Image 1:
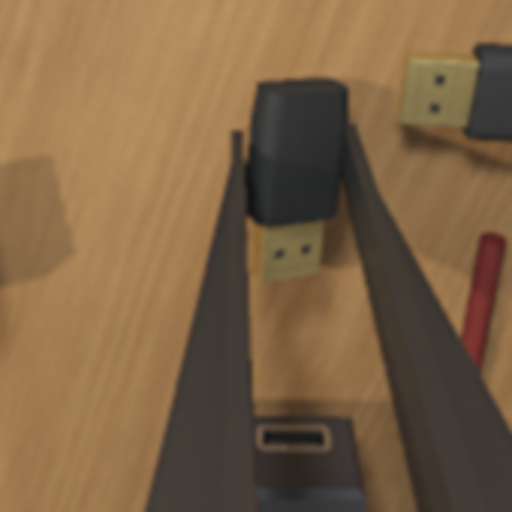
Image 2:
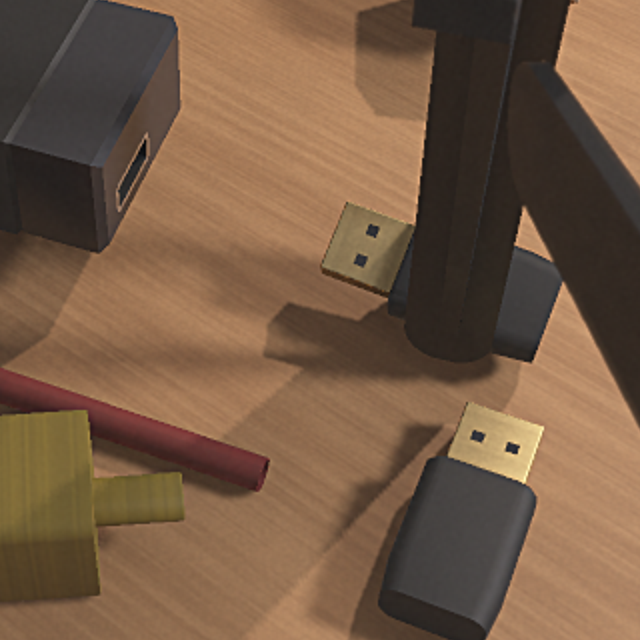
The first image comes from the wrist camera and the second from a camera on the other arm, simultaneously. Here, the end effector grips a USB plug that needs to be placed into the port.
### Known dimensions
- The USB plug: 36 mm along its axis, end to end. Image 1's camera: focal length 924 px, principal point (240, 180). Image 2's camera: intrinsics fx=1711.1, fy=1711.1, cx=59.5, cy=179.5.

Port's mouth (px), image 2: (132, 172)
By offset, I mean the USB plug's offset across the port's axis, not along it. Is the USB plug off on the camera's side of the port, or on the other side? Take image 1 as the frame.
the other side
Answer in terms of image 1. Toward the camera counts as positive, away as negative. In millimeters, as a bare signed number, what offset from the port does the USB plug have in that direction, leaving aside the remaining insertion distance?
-5.9
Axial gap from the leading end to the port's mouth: 33.7 mm
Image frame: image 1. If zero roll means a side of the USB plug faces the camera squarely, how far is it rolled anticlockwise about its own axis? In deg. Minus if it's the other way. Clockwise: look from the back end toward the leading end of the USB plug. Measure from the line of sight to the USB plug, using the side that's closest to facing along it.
30
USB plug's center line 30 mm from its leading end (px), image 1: (299, 118)
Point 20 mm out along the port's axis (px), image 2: (247, 203)
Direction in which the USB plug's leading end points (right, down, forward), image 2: [-0.90, -0.34, 0.28]
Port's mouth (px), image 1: (293, 437)
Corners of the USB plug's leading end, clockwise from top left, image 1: (249, 273), (307, 263), (319, 274), (260, 284)
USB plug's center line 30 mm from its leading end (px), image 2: (513, 303)
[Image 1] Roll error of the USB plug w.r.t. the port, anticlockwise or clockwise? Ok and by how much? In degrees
Anticlockwise, 24°
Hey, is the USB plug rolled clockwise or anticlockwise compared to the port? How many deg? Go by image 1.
Anticlockwise, 24°
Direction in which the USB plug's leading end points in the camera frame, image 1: [-0.07, 0.92, 0.39]
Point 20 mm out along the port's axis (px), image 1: (298, 355)
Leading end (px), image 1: (284, 273)
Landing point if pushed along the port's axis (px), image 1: (276, 415)
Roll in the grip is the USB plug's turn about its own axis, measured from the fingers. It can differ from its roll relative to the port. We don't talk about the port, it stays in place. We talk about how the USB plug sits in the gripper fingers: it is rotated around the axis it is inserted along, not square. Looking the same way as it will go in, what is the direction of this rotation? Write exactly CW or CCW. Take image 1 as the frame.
CCW
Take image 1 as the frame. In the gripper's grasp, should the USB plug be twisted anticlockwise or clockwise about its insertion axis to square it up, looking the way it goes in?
Clockwise
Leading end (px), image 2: (333, 237)
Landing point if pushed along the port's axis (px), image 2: (140, 184)
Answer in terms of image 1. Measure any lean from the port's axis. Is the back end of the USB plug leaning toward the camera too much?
No
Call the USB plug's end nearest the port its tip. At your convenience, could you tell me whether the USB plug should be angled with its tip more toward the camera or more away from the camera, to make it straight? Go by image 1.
Away
